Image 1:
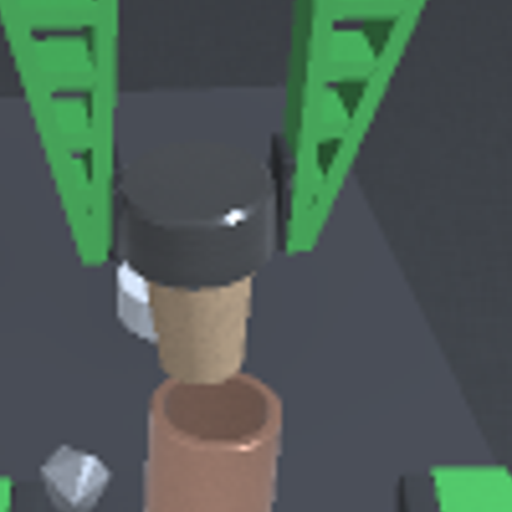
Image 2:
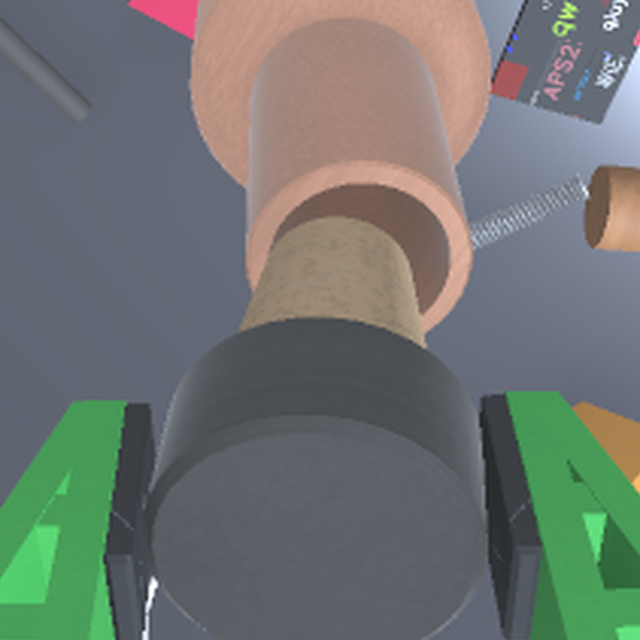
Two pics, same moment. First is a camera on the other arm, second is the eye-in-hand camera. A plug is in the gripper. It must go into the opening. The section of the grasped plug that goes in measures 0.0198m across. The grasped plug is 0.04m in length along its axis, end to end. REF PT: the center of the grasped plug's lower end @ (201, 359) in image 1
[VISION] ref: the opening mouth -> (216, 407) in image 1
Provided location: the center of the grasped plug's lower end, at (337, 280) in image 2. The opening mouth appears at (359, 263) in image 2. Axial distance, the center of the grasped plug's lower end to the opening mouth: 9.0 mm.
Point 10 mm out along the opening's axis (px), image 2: (364, 314)

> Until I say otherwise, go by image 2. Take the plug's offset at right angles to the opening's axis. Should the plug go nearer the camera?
No

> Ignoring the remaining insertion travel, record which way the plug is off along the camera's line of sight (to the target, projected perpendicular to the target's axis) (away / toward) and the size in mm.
Toward, 3.9 mm

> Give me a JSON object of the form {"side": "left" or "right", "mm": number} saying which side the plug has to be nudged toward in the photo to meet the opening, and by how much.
{"side": "right", "mm": 2.5}

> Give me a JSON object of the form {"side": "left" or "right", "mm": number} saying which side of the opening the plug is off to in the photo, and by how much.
{"side": "left", "mm": 2.5}
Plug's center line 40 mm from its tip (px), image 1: (194, 180)

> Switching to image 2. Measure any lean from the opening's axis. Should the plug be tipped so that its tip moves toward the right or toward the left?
Its tip should move toward the left.
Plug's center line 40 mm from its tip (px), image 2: (312, 557)
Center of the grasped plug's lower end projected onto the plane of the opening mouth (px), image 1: (198, 396)
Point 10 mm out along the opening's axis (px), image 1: (220, 365)
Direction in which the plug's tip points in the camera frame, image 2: [0.07, -0.59, 0.80]
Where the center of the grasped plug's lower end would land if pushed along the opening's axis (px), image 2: (334, 236)
